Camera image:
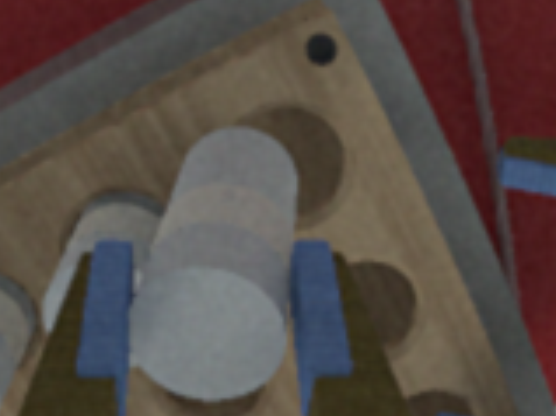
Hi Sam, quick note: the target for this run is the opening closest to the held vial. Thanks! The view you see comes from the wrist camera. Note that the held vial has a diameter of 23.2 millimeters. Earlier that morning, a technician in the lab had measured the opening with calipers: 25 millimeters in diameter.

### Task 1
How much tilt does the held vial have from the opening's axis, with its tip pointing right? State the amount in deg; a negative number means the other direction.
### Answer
6

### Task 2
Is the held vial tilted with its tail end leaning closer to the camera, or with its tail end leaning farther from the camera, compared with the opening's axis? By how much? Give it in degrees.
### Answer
4° farther

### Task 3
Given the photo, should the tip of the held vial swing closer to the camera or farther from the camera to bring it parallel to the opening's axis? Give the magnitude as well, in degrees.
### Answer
4° farther

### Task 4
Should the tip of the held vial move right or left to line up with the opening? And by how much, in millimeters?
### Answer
10 mm right

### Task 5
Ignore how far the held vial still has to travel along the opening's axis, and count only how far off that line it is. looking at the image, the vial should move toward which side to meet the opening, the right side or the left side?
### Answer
the right side

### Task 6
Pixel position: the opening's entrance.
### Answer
(287, 168)

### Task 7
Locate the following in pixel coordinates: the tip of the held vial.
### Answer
(239, 179)

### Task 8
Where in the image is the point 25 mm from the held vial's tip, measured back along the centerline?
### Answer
(226, 237)

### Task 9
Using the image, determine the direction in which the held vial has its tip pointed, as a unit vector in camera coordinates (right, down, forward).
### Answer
[0.13, -0.46, 0.88]

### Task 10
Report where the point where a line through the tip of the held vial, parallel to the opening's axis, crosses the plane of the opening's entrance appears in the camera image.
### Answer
(239, 171)

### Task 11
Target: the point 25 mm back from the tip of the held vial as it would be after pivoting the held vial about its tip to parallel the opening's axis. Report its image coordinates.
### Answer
(239, 226)
